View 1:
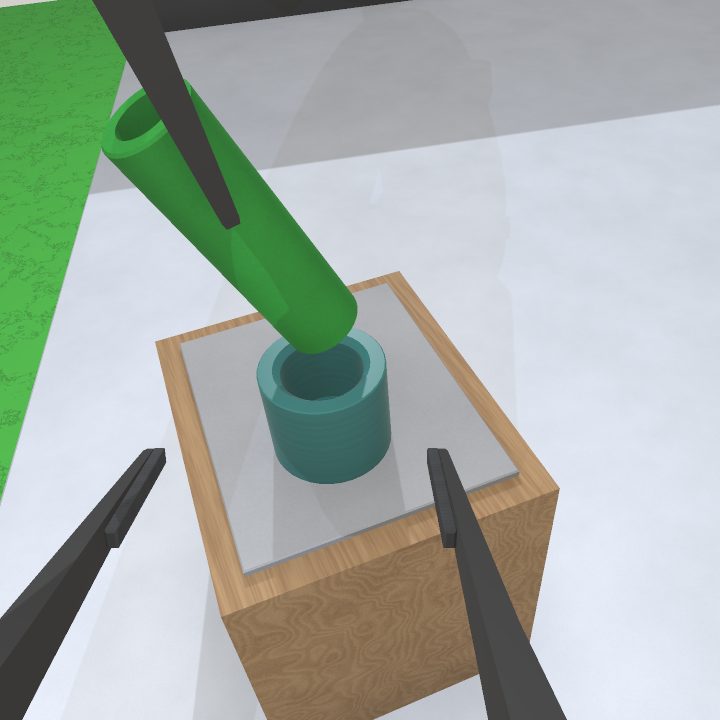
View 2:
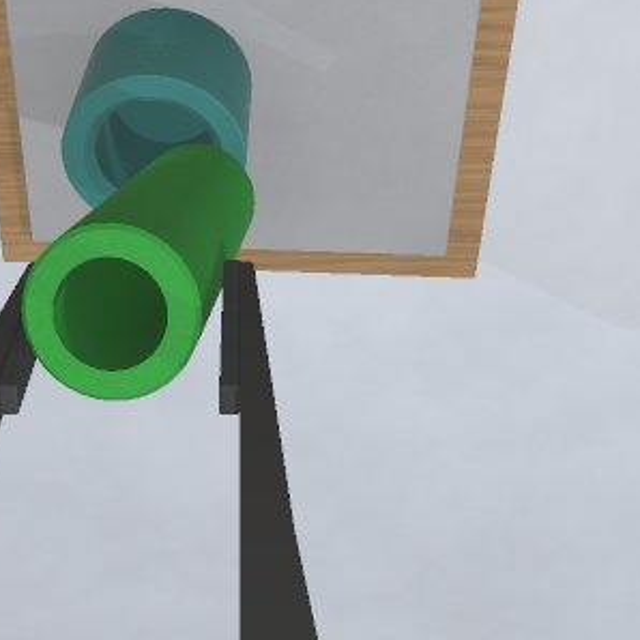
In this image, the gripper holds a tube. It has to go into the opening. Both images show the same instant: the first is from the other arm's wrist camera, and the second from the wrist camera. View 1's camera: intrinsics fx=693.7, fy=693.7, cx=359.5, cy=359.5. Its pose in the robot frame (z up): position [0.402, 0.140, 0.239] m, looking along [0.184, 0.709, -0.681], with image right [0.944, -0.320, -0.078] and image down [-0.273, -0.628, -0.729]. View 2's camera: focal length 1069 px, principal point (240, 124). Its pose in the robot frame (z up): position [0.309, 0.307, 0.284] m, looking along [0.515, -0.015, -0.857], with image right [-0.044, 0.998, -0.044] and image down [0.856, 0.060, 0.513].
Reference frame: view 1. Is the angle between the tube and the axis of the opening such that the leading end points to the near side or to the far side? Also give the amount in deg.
9° to the far side
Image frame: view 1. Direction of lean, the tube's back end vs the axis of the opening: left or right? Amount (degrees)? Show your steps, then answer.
Leading end at (322, 319)
50 mm back along its center line: (223, 206)
If it were straight, that would be at (298, 163)
The difference has a component of 80.3 px left
At about 4.13 px/mm, that's 80.3 / 4.13 = 19.4 mm
Its back end leans asin(19.4 / 50) = 23° that way, so its leading end points right
Final answer: 23° left
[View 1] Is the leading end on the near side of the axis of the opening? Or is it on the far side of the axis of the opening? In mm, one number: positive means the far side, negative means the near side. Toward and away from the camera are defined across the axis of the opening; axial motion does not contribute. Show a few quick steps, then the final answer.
View 1: leading end at (322, 319), opening at (321, 365)
View 2: leading end at (196, 201), opening at (153, 158)
Let g be the gap along the axis, d the offset away from view 1's camera, and s the offset to the right in view 1
s ≈ 2.3 mm
In view 1 it looks 13.1 mm out along the axis: 0.73 g + 0.68 d - 0.01 s = 13.1
In view 2 it looks 10.2 mm across the axis (right is positive): 1.0 d - 0.01 s = 10.2
Solving: g = 8.5 mm, d = 10.2 mm
Final answer: +10.2
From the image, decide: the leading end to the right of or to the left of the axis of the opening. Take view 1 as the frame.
right
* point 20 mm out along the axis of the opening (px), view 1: (312, 312)
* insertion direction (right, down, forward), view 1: [0.08, 0.73, 0.68]
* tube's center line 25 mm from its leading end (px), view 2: (177, 226)
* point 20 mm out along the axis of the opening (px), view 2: (141, 215)
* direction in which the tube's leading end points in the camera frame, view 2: [0.10, -0.11, 0.99]
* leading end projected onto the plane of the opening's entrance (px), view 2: (200, 177)
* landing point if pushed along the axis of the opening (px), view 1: (325, 341)
